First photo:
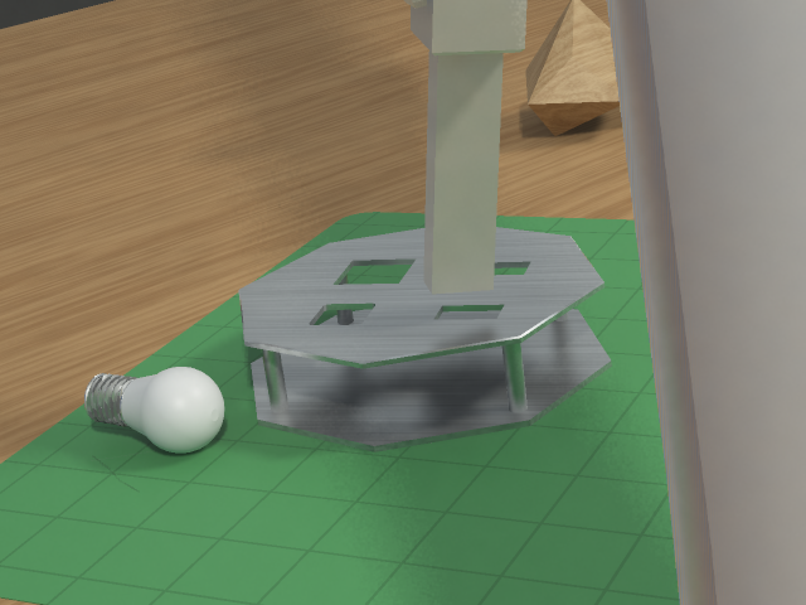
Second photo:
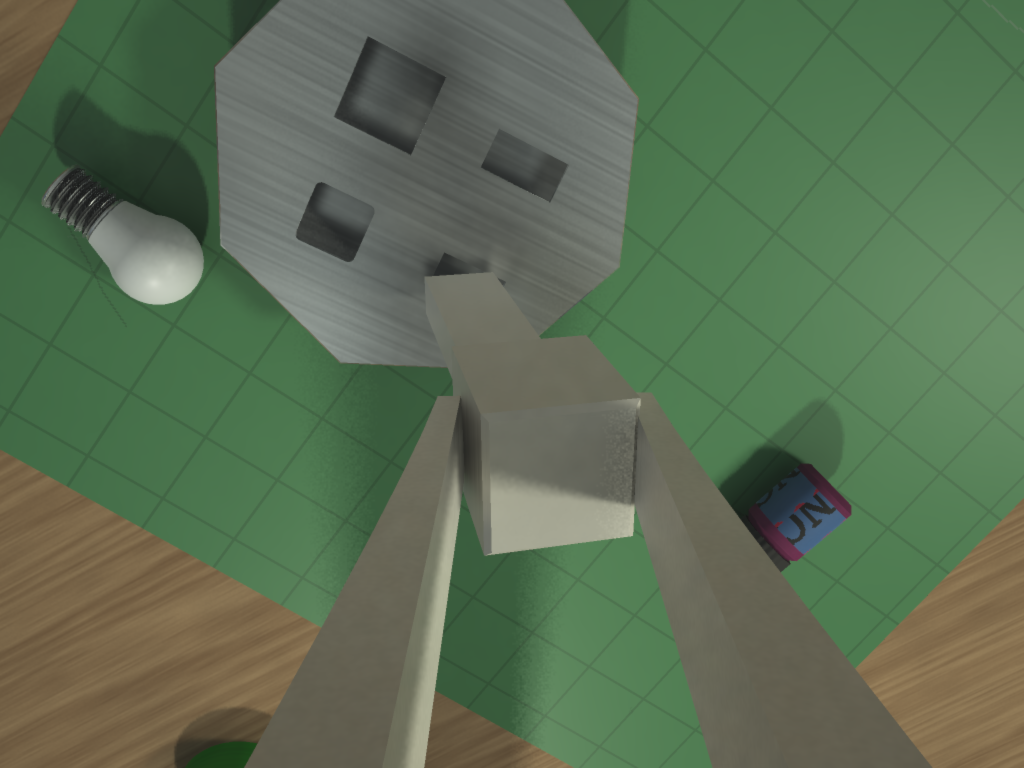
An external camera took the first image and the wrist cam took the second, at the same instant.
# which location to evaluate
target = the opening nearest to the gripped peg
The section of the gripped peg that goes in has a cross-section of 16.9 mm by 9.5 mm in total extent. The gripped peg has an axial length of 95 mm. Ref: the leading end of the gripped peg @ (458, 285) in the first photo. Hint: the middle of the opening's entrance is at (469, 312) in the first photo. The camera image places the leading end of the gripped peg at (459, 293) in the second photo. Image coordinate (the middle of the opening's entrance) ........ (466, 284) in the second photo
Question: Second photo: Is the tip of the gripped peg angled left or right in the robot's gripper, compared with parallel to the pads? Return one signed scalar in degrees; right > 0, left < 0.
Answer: -12

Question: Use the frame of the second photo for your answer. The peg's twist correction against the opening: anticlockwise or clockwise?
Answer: The twist correction is clockwise.

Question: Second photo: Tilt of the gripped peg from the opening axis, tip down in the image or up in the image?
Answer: Up

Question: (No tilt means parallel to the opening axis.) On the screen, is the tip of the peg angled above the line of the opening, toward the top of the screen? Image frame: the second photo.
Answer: Yes
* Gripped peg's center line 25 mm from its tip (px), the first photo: (461, 196)
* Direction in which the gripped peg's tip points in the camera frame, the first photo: [-0.02, 0.92, 0.39]
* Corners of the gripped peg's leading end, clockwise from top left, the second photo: (424, 276), (492, 272), (493, 308), (426, 314)
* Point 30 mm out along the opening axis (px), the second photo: (471, 315)
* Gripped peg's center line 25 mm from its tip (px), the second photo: (477, 326)
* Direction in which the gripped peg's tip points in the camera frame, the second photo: [-0.21, -0.38, 0.90]
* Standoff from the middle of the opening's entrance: 8 mm
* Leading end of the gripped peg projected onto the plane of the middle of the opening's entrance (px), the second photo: (458, 285)
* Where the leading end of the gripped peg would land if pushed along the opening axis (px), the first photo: (461, 313)

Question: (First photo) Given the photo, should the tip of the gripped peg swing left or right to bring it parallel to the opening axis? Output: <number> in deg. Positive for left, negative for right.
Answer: -8

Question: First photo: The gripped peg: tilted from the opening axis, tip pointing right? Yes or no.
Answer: No

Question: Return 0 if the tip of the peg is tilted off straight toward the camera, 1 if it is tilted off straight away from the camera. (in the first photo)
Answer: 1

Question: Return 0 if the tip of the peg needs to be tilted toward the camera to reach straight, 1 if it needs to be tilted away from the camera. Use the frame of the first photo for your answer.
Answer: 0
